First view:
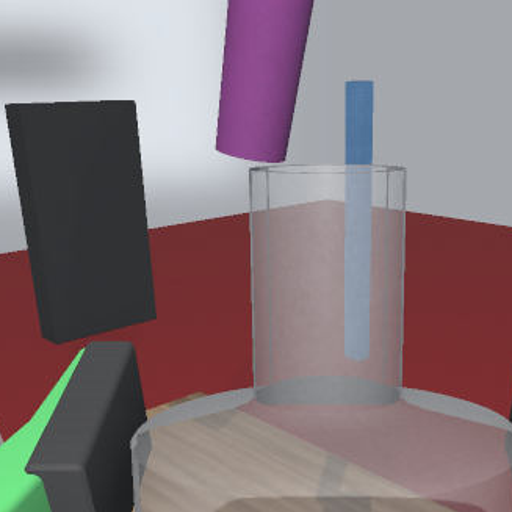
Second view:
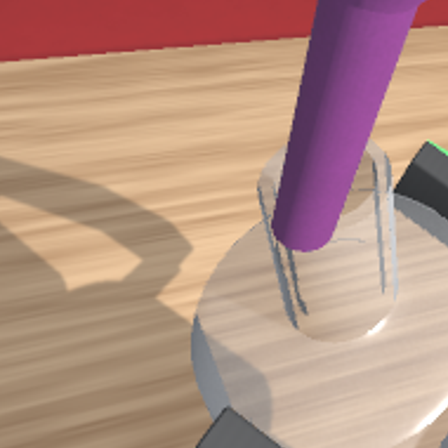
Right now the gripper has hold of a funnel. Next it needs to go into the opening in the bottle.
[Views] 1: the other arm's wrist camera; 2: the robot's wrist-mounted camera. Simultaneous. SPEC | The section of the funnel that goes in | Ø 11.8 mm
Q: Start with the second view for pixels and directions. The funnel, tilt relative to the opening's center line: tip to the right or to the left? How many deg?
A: left, 17°

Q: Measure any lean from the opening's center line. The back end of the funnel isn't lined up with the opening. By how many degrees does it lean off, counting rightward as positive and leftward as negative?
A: +17°

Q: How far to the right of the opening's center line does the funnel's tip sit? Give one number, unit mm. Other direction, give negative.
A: -4.6

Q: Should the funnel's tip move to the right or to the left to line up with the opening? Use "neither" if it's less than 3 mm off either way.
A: right

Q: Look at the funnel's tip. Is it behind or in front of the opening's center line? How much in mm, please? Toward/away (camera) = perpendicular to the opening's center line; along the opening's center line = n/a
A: in front, 9.9 mm
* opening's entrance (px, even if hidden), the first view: [327, 169]
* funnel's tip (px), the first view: [250, 153]
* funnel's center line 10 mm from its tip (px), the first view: [261, 74]
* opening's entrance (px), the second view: [325, 178]
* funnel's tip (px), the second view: [303, 225]
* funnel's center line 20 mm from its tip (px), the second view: [330, 131]
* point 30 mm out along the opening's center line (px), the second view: [305, 35]
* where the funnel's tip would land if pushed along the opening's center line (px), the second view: [304, 232]
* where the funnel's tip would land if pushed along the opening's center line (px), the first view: [250, 167]
